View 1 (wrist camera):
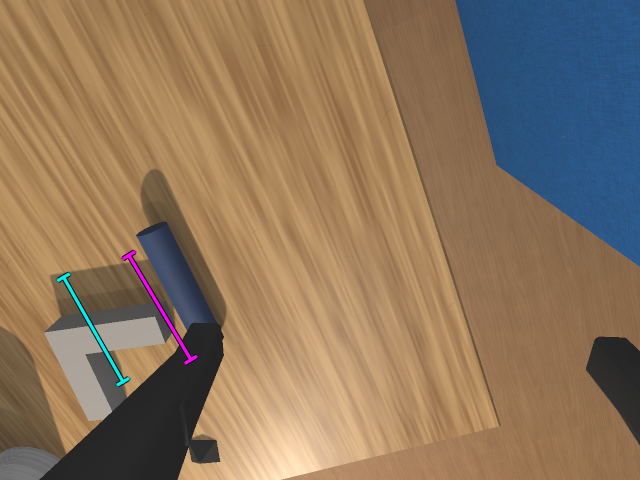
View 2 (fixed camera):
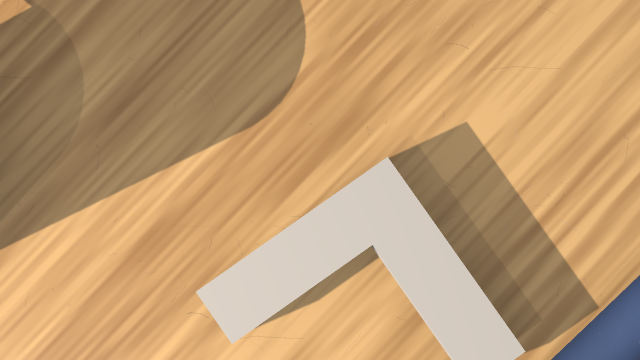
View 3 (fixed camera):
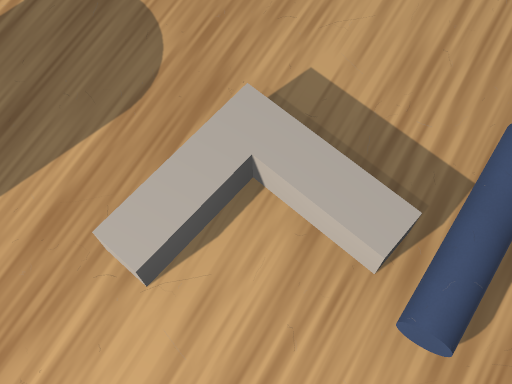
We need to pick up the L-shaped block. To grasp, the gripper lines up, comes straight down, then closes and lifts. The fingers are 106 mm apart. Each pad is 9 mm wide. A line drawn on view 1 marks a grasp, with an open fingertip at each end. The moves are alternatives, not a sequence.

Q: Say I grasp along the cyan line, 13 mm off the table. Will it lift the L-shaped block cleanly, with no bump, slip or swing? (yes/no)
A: yes

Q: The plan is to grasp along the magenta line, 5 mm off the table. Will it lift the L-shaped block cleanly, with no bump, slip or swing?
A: Yes
